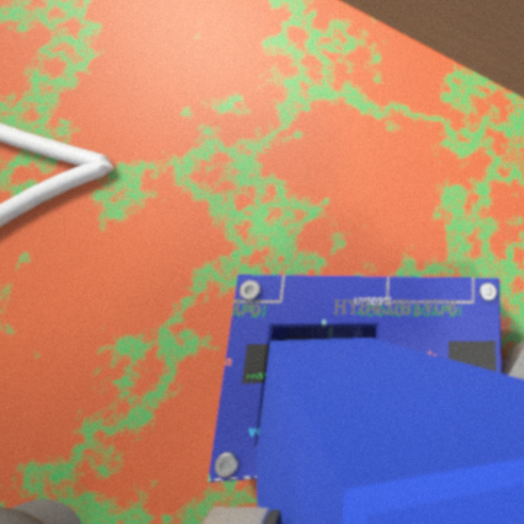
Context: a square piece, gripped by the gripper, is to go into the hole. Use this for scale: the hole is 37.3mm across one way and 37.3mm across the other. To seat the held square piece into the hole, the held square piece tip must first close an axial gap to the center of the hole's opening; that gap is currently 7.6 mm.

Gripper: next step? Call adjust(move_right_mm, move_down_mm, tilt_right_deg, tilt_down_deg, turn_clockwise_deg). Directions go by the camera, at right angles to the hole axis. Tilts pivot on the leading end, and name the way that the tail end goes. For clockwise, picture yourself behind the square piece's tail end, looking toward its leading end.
adjust(-0.3, -2.0, -14, 1, 0)
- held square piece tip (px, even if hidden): [318, 392]
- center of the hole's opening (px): [320, 381]
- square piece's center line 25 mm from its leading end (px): [329, 407]
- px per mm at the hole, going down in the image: 3.1
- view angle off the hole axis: 11°
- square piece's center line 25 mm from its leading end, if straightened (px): [306, 411]
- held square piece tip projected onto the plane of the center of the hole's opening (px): [320, 387]
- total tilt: 14°
